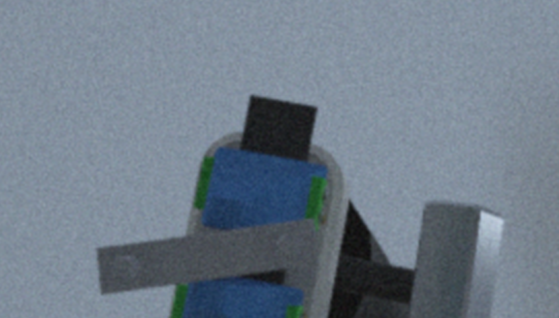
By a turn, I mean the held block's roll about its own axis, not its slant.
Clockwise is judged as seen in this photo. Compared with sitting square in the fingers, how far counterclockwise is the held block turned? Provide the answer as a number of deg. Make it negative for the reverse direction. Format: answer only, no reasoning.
18
